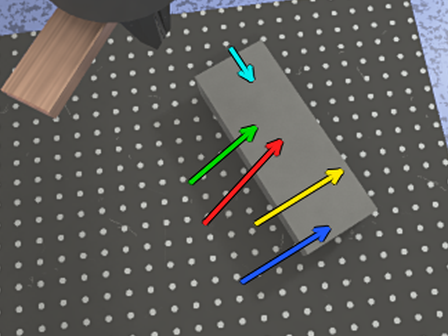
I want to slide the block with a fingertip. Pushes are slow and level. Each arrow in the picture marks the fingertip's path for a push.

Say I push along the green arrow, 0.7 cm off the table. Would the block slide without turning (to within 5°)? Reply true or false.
false
